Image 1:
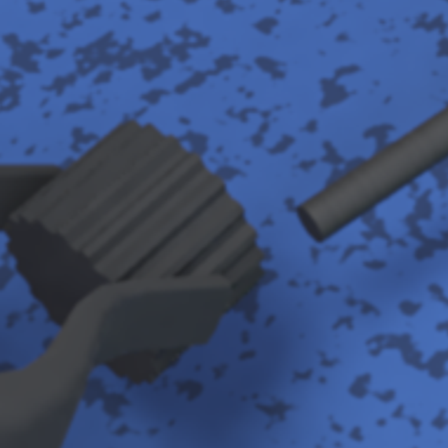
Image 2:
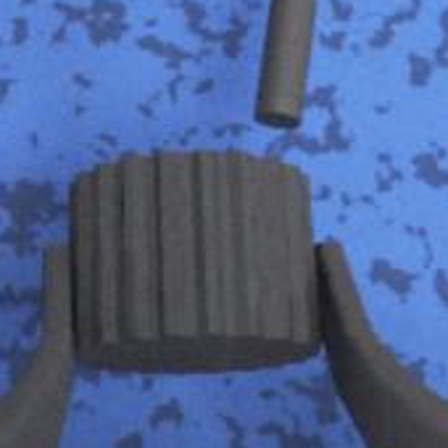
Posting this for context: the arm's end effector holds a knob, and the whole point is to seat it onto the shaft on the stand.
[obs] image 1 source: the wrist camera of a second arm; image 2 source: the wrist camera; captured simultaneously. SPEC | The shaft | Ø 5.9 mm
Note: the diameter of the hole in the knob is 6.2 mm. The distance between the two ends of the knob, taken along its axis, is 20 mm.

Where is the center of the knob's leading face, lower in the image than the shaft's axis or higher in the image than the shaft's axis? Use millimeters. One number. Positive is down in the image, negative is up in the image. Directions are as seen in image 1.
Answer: -11.0
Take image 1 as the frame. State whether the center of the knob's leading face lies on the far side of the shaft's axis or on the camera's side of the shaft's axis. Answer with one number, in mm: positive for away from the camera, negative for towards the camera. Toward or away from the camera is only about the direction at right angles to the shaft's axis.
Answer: 1.7
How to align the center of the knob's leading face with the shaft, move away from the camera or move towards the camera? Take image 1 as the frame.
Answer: Towards
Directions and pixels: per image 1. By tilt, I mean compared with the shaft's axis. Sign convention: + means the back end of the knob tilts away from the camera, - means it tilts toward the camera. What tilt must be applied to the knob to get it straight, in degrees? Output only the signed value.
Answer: +7
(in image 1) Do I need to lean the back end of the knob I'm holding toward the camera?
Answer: No.
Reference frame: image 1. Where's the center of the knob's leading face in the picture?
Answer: [188, 203]
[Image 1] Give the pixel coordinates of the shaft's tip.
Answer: [309, 224]
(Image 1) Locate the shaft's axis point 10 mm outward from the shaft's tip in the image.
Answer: [248, 265]
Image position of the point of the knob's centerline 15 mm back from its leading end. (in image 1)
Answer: [105, 277]
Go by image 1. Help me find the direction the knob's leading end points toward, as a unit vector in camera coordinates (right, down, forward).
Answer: [0.64, -0.56, 0.52]
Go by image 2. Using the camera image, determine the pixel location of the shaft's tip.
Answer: [277, 120]
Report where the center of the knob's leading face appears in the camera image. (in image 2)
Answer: [188, 185]
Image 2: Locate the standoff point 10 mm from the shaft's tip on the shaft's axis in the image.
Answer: [266, 198]
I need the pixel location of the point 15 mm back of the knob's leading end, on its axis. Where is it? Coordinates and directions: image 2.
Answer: [193, 314]
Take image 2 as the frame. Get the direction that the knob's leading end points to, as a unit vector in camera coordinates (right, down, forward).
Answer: [-0.01, -0.93, 0.36]
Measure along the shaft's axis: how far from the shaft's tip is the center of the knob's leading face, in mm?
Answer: 11.7 mm
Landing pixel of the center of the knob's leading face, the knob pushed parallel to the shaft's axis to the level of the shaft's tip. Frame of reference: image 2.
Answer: [203, 91]
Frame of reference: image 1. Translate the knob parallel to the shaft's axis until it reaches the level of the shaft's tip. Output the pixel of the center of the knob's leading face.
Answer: [260, 156]
